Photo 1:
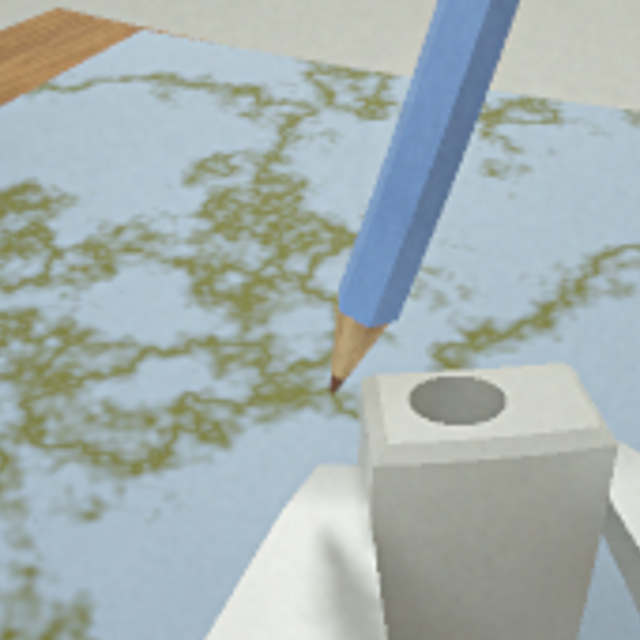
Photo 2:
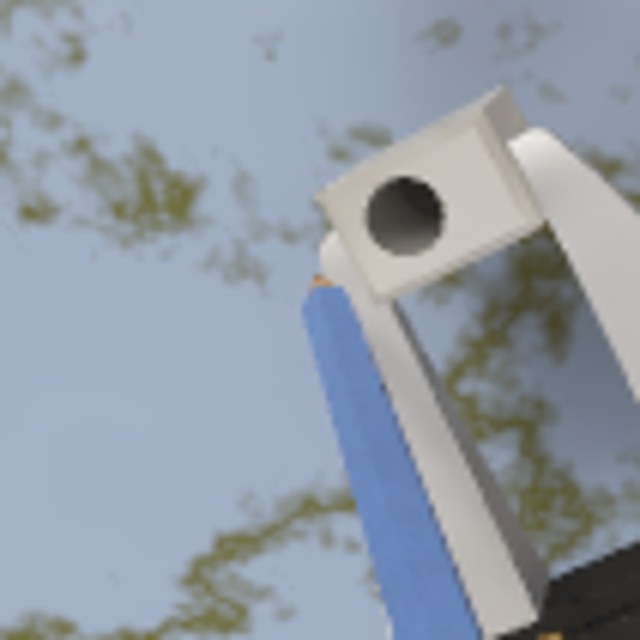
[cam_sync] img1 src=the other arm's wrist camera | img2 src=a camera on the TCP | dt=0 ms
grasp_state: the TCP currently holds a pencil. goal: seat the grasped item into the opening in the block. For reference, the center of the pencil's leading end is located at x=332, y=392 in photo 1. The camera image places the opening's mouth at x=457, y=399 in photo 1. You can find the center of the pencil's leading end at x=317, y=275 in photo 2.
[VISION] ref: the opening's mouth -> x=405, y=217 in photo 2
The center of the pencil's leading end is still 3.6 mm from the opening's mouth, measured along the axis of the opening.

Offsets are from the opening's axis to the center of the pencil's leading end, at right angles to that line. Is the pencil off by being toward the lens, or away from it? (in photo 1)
Toward the lens, 4.6 mm.

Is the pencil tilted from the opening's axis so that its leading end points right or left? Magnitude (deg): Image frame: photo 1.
Left, 16°

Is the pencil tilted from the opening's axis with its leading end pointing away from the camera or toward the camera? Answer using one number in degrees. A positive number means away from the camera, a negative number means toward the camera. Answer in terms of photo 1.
12

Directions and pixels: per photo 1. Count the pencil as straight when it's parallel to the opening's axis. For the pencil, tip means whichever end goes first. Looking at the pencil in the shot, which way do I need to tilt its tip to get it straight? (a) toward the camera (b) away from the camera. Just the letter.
a
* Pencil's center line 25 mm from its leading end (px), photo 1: x=384, y=262
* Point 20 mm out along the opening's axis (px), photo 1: x=465, y=282
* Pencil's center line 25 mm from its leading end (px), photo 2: x=332, y=322
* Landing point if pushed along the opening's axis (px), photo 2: x=321, y=271
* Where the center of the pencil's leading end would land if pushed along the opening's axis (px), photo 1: x=331, y=412

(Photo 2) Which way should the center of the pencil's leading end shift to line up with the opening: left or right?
Right

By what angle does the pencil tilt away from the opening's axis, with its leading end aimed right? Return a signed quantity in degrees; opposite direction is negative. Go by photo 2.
-19

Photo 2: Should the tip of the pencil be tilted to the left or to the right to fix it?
The tip should be tilted to the right.
